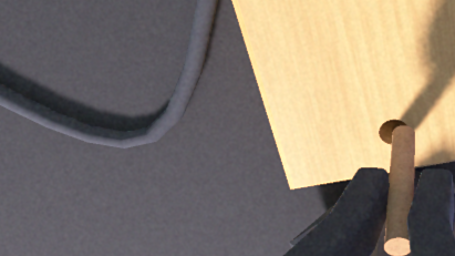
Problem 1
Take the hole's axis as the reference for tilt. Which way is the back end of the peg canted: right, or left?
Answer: It's canted left.

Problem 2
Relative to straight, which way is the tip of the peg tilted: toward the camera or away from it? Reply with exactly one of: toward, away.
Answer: toward

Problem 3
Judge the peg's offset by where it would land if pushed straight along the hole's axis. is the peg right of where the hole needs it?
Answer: yes

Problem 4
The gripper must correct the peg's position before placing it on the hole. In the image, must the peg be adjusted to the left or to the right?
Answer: To the left

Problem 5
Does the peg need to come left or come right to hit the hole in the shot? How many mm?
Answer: Left, 3.0 mm
